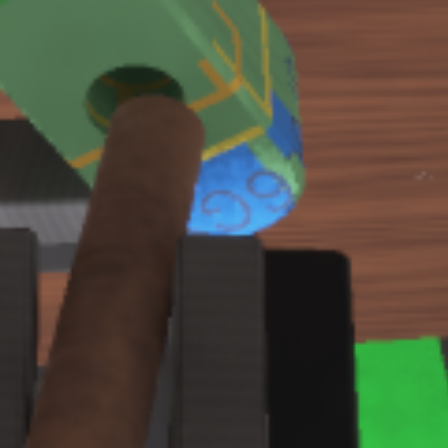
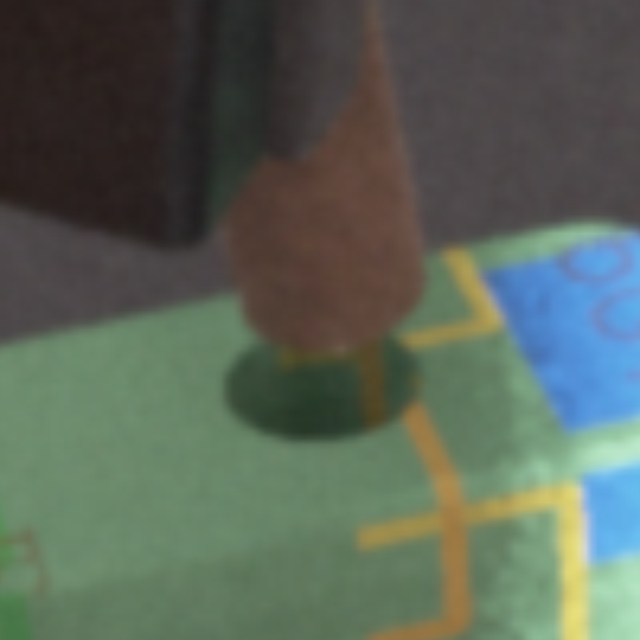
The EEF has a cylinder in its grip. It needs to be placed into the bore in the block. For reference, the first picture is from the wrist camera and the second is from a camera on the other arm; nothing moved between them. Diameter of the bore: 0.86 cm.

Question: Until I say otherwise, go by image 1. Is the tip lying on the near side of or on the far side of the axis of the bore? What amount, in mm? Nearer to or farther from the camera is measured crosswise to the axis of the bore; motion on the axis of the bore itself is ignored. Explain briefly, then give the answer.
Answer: Image 1: tip at (158, 129), bore at (135, 104)
Image 2: tip at (335, 298), bore at (323, 381)
Let g be the gap along the axis, d the offset away from image 1's camera, and s the offset to the right in image 1
s ≈ 1.9 mm
In image 1 it looks 2.0 mm out along the axis: 0.65 g + 0.76 d - 0.01 s = 2.0
In image 2 it looks 3.5 mm out along the axis: 0.81 g - 0.21 d + 0.55 s = 3.5
Solving: g = 3.0 mm, d = 0.1 mm
Answer: far side, 0.1 mm

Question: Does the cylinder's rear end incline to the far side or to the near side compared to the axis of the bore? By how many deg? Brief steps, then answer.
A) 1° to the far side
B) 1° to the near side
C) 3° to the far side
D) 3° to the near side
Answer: Tip at (158, 129)
30 mm back along its center line: (99, 384)
If it were straight, that would be at (156, 403)
The difference has a component of 15.3 px to the near side
At about 9.06 px/mm, that's 15.3 / 9.06 = 1.7 mm
Its rear end leans asin(1.7 / 30) = 3° that way, so its tip points to the far side
Answer: D

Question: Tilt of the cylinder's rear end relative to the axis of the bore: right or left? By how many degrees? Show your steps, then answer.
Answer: Tip at (158, 129)
30 mm back along its center line: (99, 384)
If it were straight, that would be at (156, 403)
The difference has a component of 57.4 px left
At about 13.91 px/mm, that's 57.4 / 13.91 = 4.1 mm
Its rear end leans asin(4.1 / 30) = 8° that way, so its tip points right
Answer: left, 8°

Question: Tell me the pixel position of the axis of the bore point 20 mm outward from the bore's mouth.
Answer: (132, 273)

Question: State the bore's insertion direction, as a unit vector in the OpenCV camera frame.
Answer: [0.02, -0.76, 0.65]

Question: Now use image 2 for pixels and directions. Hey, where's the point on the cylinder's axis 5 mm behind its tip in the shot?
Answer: (315, 208)

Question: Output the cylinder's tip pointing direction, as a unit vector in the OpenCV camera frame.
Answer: [0.16, 0.63, 0.76]

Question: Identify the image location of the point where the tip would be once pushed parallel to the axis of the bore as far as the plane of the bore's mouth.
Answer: (340, 355)

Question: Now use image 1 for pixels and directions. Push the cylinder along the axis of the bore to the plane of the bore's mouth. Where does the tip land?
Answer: (158, 105)
